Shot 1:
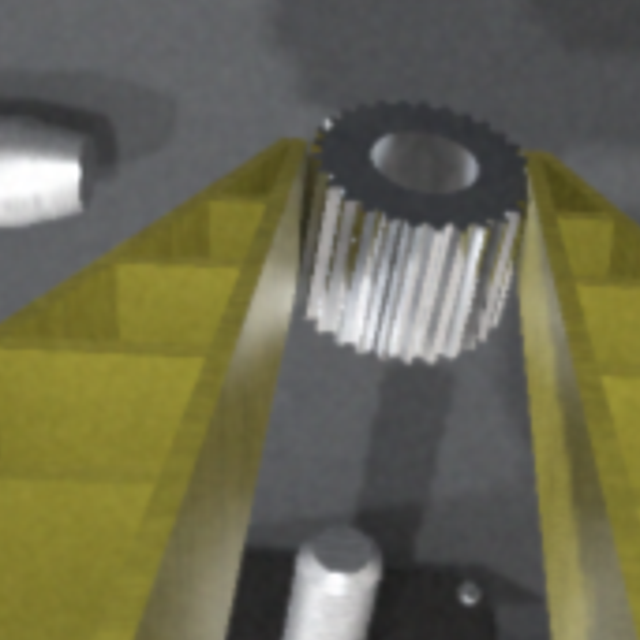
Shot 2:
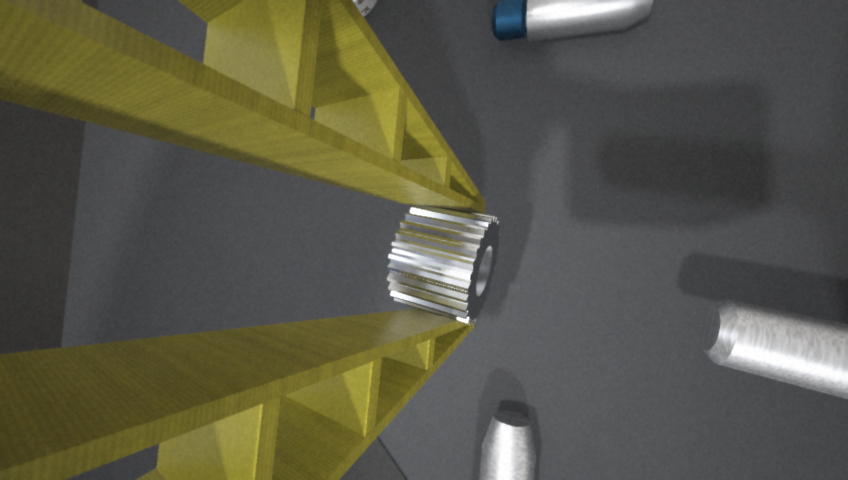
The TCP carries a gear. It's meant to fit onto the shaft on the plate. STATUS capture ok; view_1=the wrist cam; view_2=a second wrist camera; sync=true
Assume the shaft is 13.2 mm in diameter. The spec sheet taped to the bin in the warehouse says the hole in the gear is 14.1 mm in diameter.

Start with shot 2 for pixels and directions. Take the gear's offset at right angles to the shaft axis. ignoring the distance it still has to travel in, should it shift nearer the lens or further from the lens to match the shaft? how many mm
nearer the lens, 5.6 mm
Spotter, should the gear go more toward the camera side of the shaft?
Yes
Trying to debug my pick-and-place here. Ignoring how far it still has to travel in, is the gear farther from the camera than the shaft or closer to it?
Farther
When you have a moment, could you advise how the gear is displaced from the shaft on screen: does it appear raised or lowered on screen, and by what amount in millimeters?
Raised, 0.9 mm
